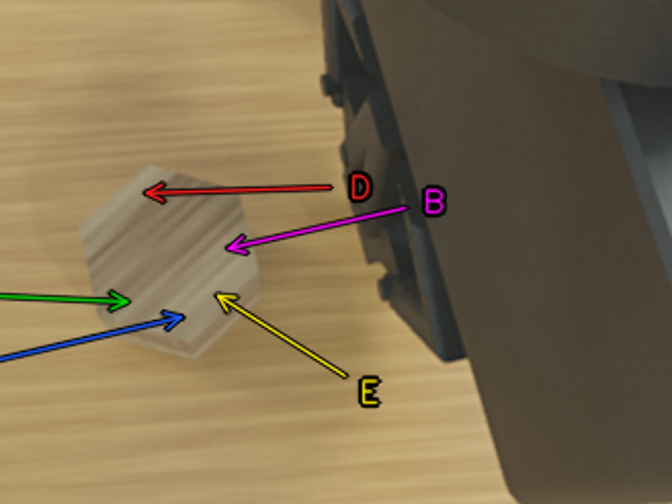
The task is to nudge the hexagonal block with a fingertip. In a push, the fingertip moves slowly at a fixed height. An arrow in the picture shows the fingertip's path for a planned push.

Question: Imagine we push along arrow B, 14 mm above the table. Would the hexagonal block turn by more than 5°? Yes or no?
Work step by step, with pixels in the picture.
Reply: The push goes from [405, 207] to [229, 248].
In the picture, it goes mostly left.
The center of mass is at [173, 266]. Projected to the push's height, it's at [171, 262].
The push's line passes through the center of mass.
Pushing left, through the center of mass, slides it with almost no turn.
Answer: No
